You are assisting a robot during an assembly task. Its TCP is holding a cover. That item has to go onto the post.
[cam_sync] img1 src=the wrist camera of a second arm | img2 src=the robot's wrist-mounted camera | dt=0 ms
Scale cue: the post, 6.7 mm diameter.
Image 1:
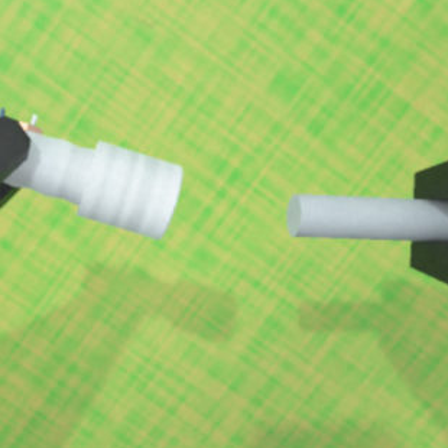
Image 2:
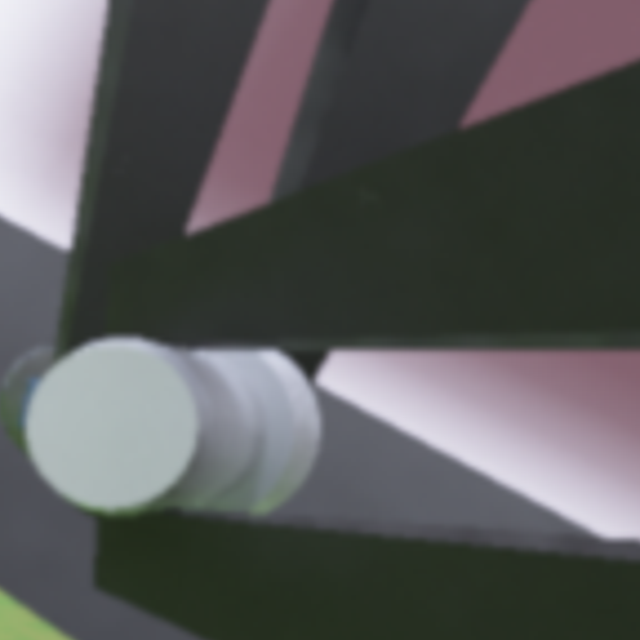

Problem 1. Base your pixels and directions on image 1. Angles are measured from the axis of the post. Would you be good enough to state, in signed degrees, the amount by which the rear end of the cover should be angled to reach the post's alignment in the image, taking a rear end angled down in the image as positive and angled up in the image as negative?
+15°
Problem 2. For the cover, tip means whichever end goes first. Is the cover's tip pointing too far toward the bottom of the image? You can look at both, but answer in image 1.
Yes
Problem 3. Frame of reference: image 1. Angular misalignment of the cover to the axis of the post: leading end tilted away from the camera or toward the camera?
toward
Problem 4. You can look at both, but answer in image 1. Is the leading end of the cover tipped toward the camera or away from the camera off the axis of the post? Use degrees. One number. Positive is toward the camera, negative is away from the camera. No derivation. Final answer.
2
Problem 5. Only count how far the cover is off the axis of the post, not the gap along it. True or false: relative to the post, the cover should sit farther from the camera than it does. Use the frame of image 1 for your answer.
True
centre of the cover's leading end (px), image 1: (170, 203)
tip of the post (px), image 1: (293, 215)
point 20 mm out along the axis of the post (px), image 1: (168, 210)
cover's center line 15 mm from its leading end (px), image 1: (74, 174)
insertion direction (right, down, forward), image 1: [0.99, 0.03, 0.13]
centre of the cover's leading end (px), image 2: (219, 430)
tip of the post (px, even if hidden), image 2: (181, 469)
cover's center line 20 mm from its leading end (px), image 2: (164, 428)
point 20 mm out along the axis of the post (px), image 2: (215, 487)
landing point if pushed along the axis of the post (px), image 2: (183, 417)
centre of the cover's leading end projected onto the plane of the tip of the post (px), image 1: (301, 208)
